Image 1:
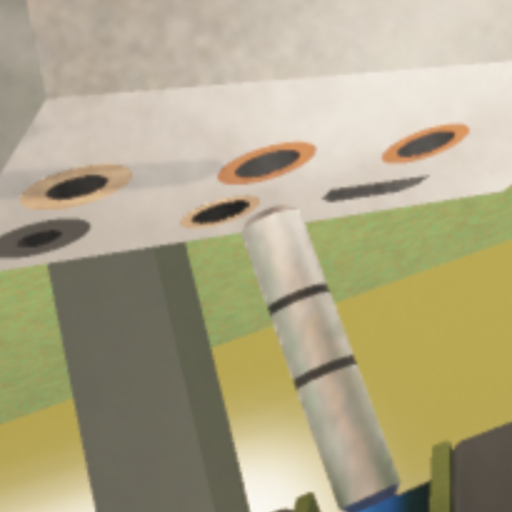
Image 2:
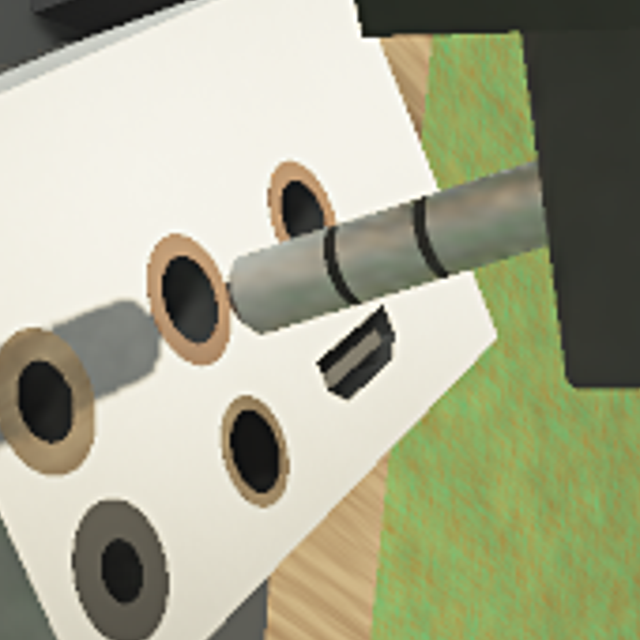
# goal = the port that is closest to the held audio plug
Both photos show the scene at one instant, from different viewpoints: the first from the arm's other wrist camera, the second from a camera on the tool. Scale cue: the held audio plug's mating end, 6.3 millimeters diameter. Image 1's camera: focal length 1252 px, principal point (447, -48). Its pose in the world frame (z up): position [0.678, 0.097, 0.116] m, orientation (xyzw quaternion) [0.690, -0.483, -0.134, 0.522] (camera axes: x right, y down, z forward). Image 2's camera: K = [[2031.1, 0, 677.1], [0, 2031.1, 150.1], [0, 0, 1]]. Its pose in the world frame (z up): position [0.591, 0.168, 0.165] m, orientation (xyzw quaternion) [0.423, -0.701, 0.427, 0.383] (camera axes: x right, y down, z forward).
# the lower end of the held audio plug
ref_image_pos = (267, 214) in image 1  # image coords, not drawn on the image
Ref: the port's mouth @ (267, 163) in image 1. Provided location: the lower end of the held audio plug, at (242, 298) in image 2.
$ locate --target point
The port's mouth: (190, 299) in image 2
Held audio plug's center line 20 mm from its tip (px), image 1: (336, 402)
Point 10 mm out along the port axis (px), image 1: (292, 253)
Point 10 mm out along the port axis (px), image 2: (296, 267)
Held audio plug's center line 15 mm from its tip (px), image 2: (415, 243)
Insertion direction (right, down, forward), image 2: [-0.90, 0.28, 0.34]
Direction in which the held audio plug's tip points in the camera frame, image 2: [-0.92, 0.29, 0.26]
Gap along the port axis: 0.52 cm
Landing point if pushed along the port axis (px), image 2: (187, 314)
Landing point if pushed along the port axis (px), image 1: (254, 168)

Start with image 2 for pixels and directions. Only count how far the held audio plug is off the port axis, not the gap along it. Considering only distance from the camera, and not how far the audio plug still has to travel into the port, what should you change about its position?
Move it farther from the camera

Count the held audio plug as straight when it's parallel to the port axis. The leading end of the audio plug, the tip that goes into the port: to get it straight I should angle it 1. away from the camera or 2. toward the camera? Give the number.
1

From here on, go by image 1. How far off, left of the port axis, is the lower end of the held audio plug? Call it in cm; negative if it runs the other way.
0.14

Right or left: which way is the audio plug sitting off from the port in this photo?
left

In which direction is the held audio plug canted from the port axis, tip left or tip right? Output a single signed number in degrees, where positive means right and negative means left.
-4

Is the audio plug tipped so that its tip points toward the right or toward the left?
Its tip points toward the left.
